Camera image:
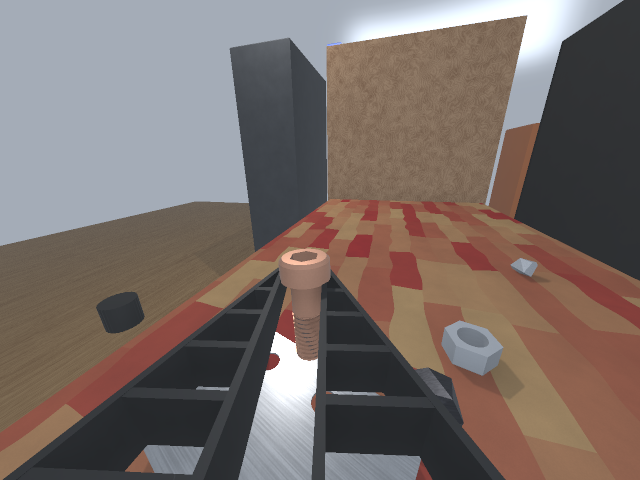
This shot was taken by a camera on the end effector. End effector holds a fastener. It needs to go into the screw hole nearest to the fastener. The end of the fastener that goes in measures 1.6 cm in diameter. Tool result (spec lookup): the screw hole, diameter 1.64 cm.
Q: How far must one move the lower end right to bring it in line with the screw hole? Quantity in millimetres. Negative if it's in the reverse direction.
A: 7.1
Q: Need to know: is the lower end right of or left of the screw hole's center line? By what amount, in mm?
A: Left, 7.1 mm
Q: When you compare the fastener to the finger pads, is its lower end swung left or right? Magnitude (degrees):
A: Right, 3°
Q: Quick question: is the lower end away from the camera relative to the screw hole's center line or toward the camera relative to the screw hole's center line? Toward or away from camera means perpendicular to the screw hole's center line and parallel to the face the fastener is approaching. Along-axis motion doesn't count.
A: Toward
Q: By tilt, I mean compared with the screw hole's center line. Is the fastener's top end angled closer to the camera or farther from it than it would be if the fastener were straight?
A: It's angled farther from the camera.
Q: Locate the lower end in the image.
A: (310, 350)
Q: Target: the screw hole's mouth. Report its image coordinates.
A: (324, 401)
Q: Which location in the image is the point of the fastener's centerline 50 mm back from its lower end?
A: (304, 266)
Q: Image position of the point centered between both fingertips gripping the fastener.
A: (304, 278)
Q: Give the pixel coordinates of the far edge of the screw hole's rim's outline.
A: (323, 389)
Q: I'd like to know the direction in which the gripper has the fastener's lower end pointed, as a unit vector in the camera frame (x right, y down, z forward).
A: [0.04, 0.95, 0.29]
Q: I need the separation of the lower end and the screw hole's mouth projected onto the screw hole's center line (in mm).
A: 42.8 mm
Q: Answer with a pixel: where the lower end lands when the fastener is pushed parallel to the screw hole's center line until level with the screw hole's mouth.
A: (312, 404)
